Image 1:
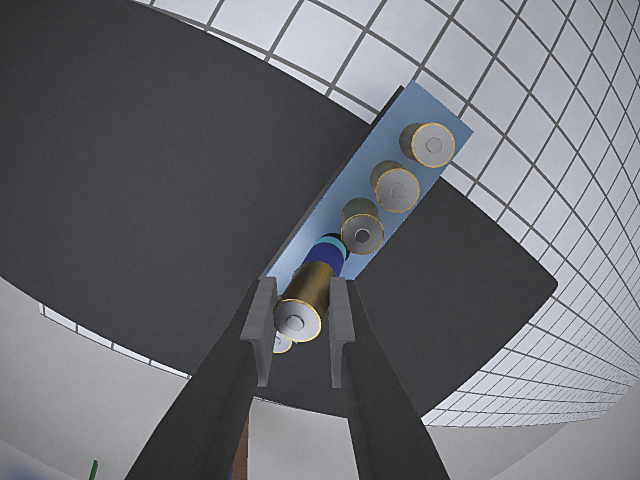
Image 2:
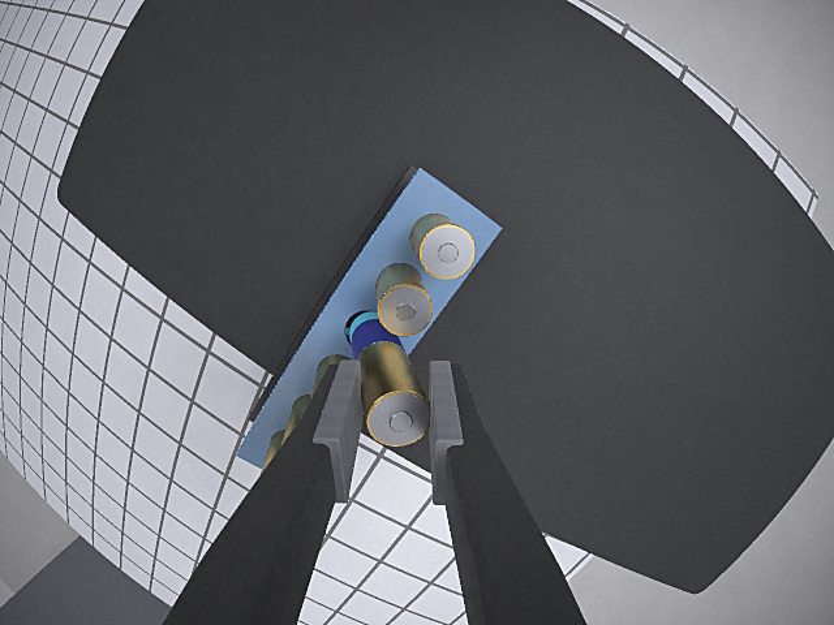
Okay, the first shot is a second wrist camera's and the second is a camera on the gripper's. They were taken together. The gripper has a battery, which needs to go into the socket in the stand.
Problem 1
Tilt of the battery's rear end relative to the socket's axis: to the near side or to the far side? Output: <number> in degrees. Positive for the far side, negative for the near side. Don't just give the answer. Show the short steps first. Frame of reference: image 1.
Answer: Tip at (329, 251)
50 mm back along its center line: (306, 300)
If it were straight, that would be at (320, 300)
The difference has a component of 2.2 px to the far side
At about 2.19 px/mm, that's 2.2 / 2.19 = 1.0 mm
Its rear end leans asin(1.0 / 50) = 1° that way, so its tip points to the near side
So: 1
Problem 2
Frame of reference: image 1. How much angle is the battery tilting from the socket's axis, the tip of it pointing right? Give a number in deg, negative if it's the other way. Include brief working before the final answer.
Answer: Tip at (329, 251)
50 mm back along its center line: (306, 300)
If it were straight, that would be at (320, 300)
The difference has a component of 14.5 px left
At about 2.59 px/mm, that's 14.5 / 2.59 = 5.6 mm
Its rear end leans asin(5.6 / 50) = 6° that way, so its tip points right
So: 6
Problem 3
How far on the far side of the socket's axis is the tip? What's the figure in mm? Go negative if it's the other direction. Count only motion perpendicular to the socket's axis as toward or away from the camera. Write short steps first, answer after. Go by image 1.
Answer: Image 1: tip at (329, 251), socket at (333, 249)
Image 2: tip at (371, 331), socket at (367, 331)
Let g be the gap along the axis, d the offset away from image 1's camera, and s the offset to the right in image 1
s ≈ -1.8 mm
In image 1 it looks 1.6 mm out along the axis: 0.37 g + 0.93 d + 0.01 s = 1.6
In image 2 it looks 0.1 mm out along the axis: 0.38 g - 0.92 d - 0.06 s = 0.1
Solving: g = 2.1 mm, d = 0.9 mm
So: 0.9
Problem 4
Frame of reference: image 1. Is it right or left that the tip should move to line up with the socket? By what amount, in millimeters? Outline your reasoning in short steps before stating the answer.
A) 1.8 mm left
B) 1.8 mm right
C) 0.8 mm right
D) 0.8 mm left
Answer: Tip at (329, 251), socket at (333, 249)
Gap along the axis ≈ 2.1 mm
Pushed straight in, it lands at (329, 250)
Its miss has a component of 3.4 px left
Scale that way ≈ 1.87 px/mm
Offset = 3.4 / 1.87 = 1.8 mm
So: B
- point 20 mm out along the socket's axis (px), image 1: (330, 265)
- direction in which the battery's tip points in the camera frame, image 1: [0.21, -0.34, 0.92]
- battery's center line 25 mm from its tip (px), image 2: (379, 357)
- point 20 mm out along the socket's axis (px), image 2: (366, 351)
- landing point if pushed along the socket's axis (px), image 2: (371, 329)
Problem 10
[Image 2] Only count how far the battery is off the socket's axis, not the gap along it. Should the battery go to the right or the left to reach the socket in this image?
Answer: The left
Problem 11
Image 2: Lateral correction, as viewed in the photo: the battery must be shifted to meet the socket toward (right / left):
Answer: Left
